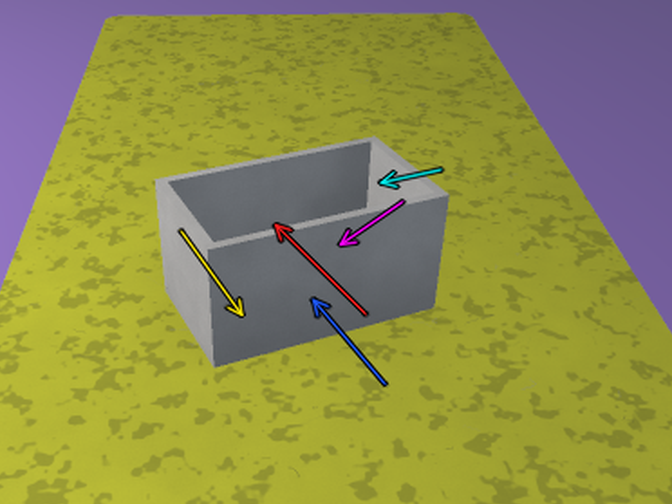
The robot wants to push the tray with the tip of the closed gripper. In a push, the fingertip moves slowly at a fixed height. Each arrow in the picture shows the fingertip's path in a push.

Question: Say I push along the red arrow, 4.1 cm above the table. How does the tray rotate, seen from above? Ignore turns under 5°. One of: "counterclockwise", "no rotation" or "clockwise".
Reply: clockwise
